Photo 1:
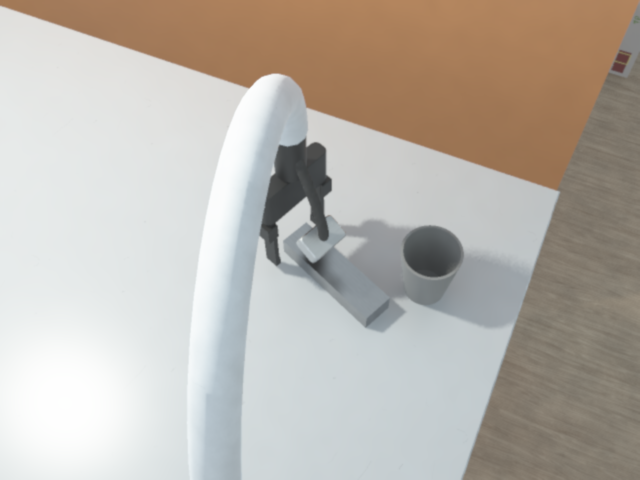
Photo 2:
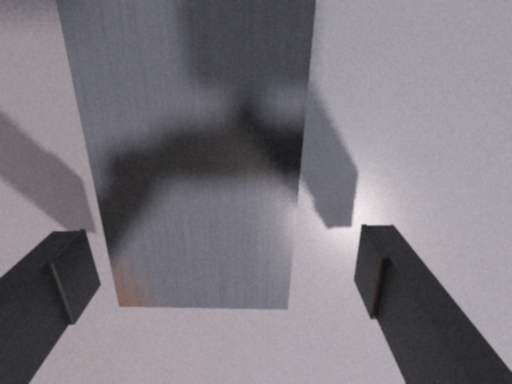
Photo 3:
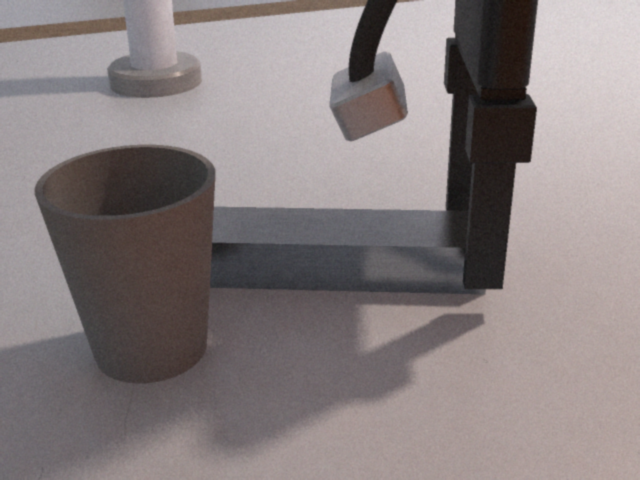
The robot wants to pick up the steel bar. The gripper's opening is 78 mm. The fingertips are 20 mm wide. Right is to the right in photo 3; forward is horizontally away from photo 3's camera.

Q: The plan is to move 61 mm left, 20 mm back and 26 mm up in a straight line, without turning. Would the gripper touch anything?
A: No
